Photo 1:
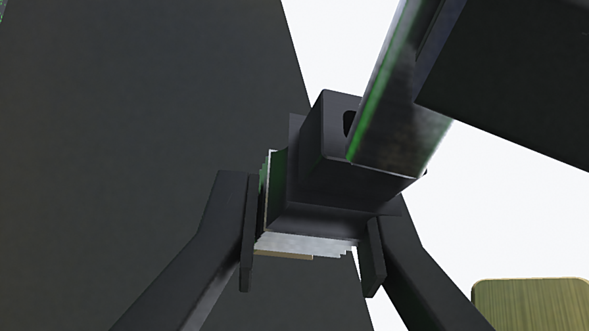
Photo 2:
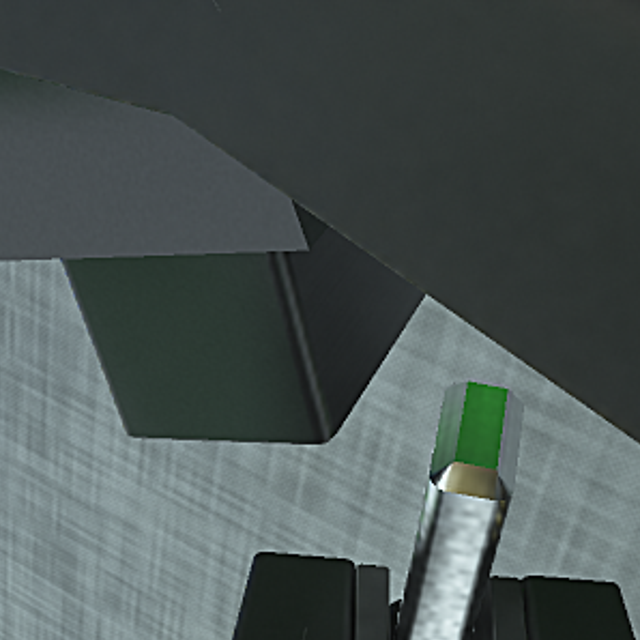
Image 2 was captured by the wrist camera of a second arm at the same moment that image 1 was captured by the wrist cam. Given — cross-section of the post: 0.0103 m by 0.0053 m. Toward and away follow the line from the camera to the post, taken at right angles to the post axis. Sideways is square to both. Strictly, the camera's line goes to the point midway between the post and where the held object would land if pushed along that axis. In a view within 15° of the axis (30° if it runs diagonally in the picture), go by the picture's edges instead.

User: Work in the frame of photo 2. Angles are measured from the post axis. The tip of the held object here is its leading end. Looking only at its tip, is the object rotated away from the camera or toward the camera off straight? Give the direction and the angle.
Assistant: Toward the camera, 9°
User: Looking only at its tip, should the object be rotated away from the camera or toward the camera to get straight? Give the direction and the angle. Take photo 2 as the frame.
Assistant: Away from the camera, 9°
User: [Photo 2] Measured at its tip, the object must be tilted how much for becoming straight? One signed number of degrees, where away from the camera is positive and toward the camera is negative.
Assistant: +9°
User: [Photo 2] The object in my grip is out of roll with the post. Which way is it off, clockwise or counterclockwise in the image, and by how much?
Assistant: Clockwise, by 10°.
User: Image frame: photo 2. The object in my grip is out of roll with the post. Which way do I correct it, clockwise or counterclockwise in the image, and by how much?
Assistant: Counterclockwise, by 10°.
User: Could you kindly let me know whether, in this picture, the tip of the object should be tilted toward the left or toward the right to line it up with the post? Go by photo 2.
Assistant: The tip should be tilted toward the left.
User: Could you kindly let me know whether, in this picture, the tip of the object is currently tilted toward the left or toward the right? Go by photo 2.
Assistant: The tip is tilted toward the right.
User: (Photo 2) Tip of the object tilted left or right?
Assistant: Right
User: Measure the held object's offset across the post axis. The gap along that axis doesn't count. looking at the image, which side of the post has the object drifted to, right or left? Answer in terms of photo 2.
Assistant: left
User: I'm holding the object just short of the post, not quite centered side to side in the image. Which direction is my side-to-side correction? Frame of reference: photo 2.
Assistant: Rightward.
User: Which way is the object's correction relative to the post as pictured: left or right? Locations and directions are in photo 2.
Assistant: Right
